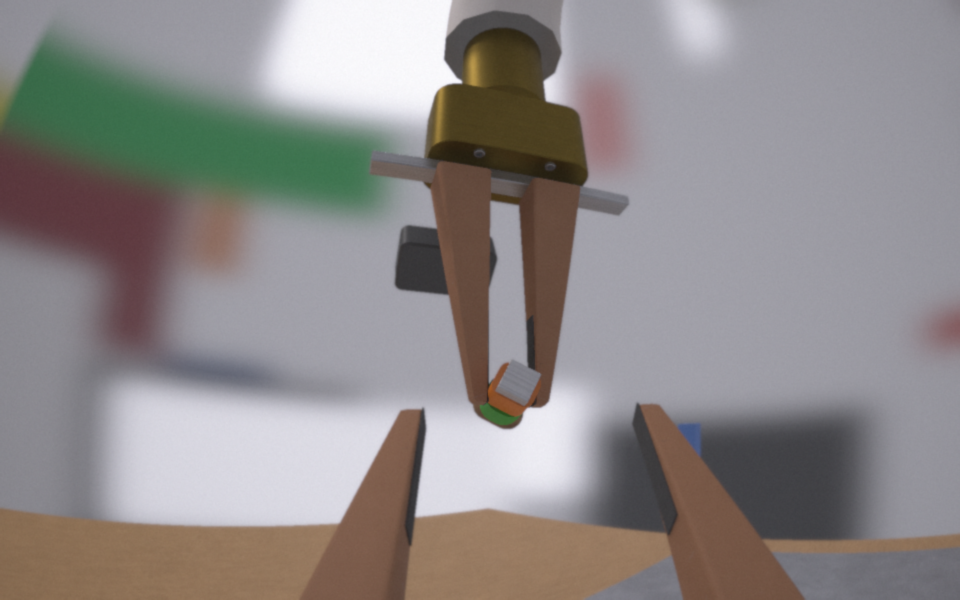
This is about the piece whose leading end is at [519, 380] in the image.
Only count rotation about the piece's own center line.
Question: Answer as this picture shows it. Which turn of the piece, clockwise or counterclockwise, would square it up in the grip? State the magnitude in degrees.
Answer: counterclockwise, 27°
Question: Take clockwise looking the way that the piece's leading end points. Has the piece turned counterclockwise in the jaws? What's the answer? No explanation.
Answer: yes
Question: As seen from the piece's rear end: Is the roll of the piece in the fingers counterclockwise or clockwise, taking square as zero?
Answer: counterclockwise
